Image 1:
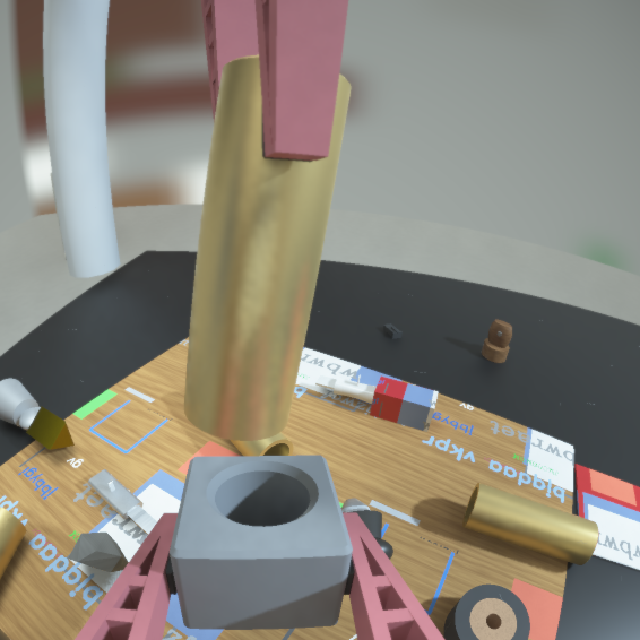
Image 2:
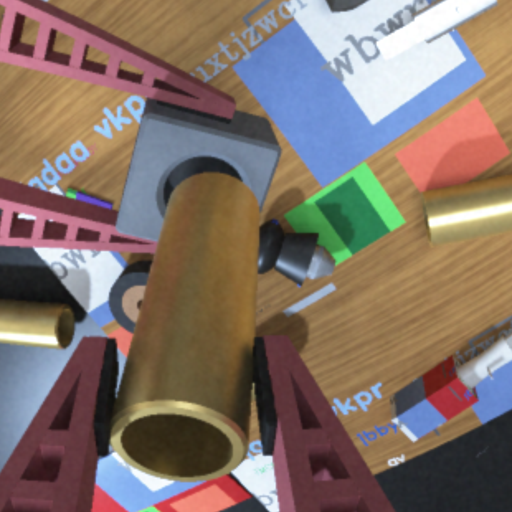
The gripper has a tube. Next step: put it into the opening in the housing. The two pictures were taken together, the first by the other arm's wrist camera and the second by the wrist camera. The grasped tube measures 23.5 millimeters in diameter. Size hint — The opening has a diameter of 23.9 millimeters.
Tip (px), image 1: [236, 410]
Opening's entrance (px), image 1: [262, 490]
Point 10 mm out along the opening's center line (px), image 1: [262, 455]
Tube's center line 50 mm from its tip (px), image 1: [270, 177]
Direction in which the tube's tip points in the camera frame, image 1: [-0.14, 0.86, 0.48]
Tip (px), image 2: [213, 212]
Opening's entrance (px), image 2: [204, 196]
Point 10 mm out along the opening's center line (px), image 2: [205, 212]
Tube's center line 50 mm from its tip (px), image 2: [191, 357]
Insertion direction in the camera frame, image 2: [0.02, -0.40, 0.92]
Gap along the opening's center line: 21.8 mm
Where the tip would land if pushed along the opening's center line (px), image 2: [209, 178]
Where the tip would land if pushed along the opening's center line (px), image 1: [238, 490]
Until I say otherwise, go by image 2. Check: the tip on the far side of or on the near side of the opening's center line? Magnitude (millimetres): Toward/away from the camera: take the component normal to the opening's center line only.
Near side, 5.6 mm
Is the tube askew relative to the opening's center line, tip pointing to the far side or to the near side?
Near side
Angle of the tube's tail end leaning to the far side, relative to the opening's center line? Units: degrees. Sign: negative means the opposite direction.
6
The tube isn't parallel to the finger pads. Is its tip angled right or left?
Right
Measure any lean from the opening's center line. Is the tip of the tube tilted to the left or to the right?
The tip is tilted to the right.
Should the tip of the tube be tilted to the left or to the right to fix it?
The tip should be tilted to the left.
